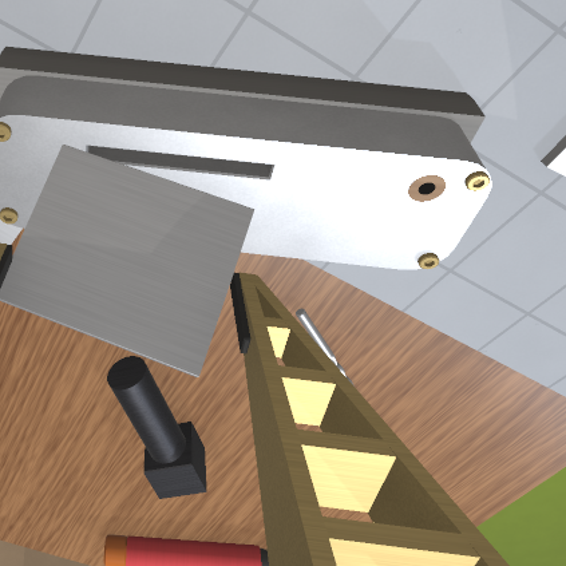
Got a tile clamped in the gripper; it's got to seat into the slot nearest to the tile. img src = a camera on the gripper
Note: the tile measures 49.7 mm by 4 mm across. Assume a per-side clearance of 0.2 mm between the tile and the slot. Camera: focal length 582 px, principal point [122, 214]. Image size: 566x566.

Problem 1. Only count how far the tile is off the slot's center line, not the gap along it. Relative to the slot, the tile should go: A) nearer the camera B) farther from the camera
B
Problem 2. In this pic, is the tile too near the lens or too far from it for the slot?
Too near
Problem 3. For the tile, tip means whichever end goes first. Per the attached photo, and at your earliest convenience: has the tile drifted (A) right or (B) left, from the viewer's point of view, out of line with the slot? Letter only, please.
B
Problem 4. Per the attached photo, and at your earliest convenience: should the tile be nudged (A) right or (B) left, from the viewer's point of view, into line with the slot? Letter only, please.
A
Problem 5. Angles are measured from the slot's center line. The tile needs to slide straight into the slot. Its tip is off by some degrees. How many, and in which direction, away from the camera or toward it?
30 degrees, toward the camera.
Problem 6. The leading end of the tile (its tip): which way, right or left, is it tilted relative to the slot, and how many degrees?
Right, 17°
